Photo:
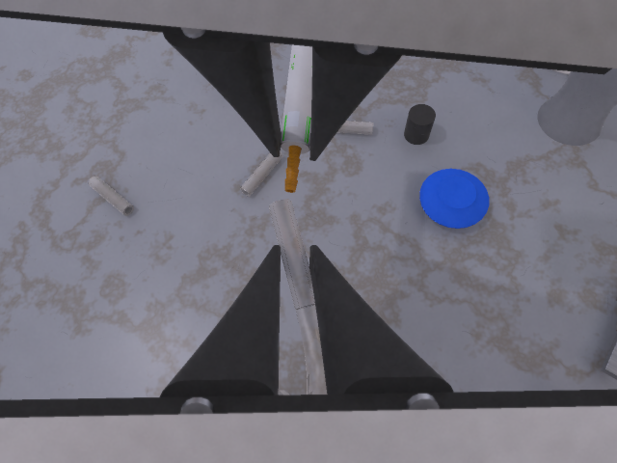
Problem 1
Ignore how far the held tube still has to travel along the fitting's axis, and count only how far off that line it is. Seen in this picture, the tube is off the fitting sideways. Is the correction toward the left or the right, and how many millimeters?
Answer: Toward the right, 3 mm
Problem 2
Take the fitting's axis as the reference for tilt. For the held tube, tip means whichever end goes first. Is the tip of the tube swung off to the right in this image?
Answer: No.
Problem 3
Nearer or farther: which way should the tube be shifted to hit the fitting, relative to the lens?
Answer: Farther
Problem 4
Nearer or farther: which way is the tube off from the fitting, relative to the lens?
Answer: Nearer
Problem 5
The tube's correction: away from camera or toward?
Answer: Away from the camera.
